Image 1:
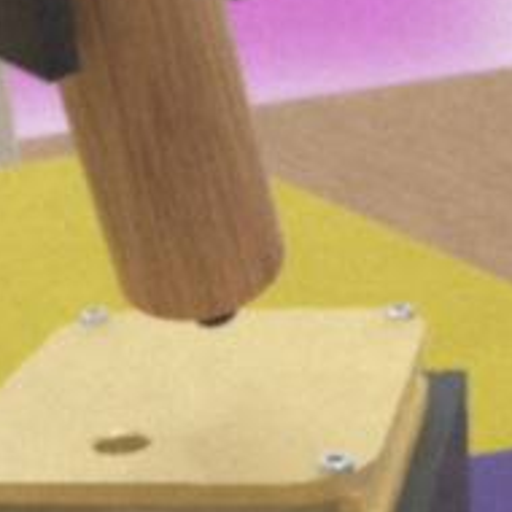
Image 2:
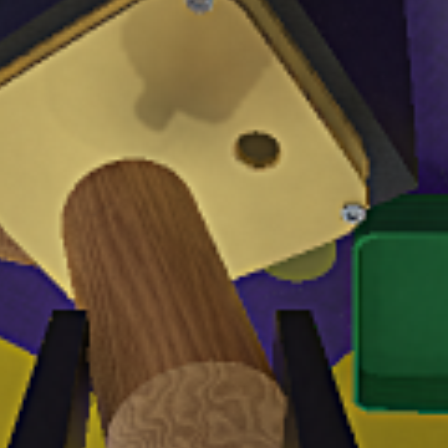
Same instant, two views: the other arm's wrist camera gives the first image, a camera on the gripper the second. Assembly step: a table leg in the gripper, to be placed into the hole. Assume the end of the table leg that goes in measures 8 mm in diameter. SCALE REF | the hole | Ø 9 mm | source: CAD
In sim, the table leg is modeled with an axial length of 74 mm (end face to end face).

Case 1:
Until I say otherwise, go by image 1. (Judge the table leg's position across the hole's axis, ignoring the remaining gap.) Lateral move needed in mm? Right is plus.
-16.7 mm

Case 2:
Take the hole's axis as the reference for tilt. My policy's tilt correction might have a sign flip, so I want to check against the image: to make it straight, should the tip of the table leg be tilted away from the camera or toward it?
The tip should be tilted toward the camera.

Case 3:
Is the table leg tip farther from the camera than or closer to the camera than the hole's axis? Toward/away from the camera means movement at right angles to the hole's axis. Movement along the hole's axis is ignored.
farther

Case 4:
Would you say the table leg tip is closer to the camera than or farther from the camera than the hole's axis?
farther

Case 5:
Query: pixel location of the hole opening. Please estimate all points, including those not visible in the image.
[121, 442]

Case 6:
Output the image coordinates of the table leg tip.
[215, 312]

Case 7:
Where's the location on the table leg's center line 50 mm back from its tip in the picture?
[139, 40]

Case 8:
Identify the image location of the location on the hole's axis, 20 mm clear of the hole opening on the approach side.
[105, 314]

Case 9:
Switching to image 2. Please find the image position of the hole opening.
[257, 151]

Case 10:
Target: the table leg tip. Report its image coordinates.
[122, 199]

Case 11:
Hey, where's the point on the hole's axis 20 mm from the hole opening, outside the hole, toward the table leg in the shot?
[245, 213]

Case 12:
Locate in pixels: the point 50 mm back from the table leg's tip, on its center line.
[166, 336]

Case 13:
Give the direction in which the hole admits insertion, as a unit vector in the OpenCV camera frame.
[0.18, -0.61, 0.77]

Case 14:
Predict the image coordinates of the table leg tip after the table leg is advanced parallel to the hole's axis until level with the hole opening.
[135, 163]

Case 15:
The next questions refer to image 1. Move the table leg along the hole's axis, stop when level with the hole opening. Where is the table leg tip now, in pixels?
[222, 385]
